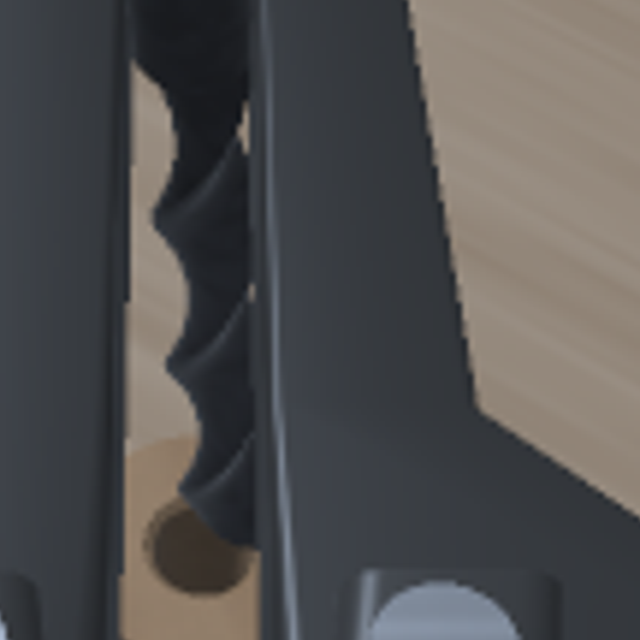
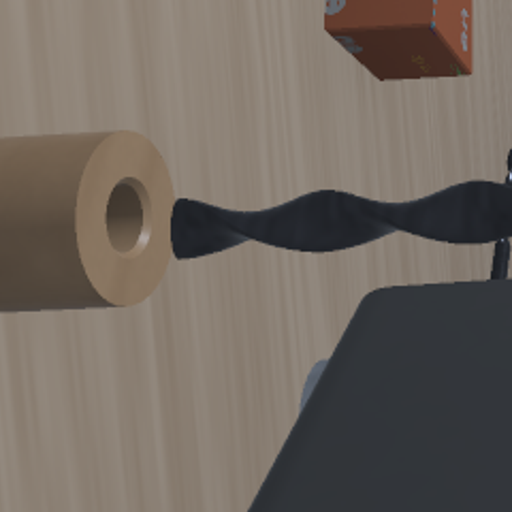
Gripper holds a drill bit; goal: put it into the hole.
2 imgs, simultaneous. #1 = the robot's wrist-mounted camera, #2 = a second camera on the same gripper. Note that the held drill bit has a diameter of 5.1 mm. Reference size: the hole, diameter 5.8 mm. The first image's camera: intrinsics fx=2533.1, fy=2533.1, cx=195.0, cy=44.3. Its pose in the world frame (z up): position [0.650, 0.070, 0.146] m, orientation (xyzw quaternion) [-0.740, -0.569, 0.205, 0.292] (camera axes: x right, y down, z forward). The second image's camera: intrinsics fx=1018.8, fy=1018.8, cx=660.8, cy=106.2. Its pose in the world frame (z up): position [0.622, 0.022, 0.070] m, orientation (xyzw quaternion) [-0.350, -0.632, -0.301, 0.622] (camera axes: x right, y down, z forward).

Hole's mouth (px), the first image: [204, 545]
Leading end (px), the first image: [226, 516]
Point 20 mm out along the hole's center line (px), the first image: [216, 338]
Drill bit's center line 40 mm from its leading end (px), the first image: [195, 72]
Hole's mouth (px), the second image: [130, 217]
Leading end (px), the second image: [178, 228]
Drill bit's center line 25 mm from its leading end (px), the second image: [465, 212]
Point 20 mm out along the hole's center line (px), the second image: [365, 205]
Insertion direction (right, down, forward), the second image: [-1.00, 0.06, 0.05]
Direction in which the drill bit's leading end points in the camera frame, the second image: [-0.99, 0.07, 0.14]
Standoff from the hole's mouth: 4.0 mm
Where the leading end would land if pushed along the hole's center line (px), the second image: [132, 231]
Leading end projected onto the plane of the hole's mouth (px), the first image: [223, 554]
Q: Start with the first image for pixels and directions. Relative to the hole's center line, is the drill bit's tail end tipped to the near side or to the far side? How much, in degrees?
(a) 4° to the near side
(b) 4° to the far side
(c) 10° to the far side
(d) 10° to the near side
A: a
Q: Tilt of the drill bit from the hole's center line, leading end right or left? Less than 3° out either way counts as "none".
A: Right
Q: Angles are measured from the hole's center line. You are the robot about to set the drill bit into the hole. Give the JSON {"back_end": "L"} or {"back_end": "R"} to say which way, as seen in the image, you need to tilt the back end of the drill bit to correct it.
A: {"back_end": "R"}
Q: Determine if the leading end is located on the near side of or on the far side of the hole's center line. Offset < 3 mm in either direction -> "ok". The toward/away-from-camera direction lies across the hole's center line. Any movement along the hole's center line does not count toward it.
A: ok
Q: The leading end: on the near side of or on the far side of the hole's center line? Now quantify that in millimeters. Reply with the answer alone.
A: Near side, 0.5 mm
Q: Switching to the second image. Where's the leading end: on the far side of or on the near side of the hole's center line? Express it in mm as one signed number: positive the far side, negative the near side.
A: 0.4
